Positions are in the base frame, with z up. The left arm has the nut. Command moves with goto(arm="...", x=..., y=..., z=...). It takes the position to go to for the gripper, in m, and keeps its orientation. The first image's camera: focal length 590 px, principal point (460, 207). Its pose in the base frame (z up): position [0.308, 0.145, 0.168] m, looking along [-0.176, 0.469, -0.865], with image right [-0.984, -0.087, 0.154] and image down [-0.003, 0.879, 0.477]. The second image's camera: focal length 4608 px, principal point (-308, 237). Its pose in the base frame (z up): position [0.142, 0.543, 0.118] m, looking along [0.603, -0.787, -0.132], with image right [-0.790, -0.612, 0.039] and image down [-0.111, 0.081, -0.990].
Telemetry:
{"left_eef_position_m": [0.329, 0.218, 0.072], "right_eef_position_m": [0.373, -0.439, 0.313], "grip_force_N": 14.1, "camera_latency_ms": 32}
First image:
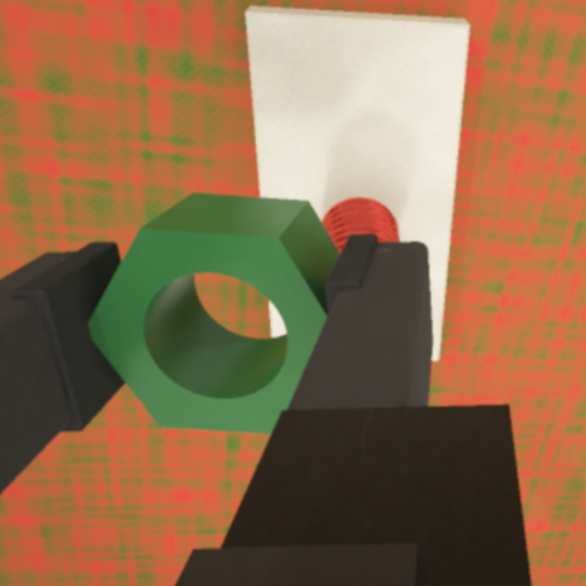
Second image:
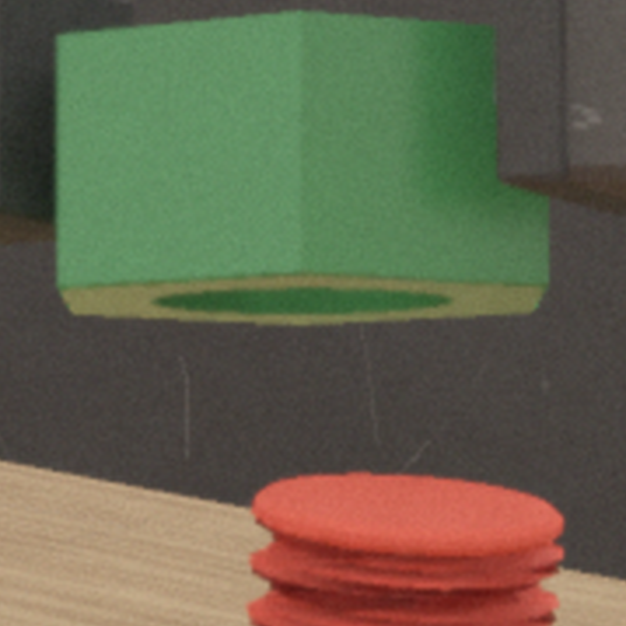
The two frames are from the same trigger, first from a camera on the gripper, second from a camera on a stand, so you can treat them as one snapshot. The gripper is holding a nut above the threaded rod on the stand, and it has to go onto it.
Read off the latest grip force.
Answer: 14.1 N
